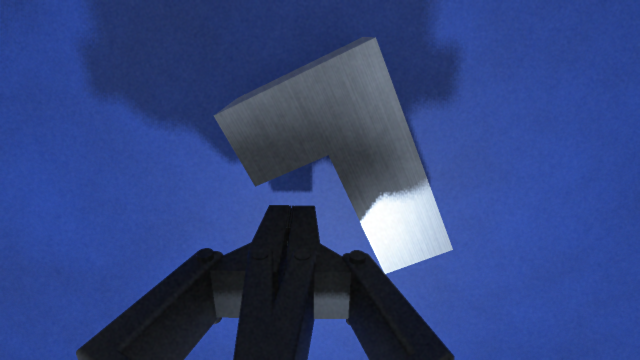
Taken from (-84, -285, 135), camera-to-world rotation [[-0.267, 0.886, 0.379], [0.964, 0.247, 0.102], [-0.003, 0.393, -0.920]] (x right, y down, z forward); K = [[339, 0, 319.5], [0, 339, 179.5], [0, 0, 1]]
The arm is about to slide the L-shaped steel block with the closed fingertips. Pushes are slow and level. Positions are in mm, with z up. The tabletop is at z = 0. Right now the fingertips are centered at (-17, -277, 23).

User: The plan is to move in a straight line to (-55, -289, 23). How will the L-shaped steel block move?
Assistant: It slides, and turns clockwise by about 30° (seen from above).

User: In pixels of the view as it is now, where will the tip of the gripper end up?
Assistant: (285, 121)

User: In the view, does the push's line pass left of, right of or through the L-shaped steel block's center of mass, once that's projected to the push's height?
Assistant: Left of it

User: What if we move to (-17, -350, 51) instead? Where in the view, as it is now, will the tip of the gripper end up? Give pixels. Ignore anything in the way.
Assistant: (34, 215)

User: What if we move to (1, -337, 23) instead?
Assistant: (128, 227)

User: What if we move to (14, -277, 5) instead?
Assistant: (279, 260)

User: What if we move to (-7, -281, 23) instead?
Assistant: (277, 242)
